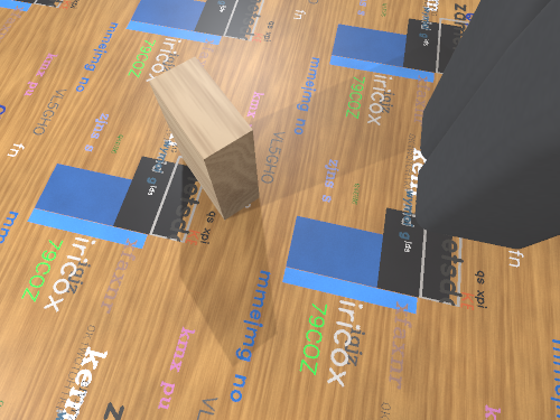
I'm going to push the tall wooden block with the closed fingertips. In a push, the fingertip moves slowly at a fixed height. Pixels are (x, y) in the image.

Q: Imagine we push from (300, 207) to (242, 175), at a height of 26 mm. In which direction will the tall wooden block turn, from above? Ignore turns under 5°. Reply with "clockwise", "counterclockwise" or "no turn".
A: no turn
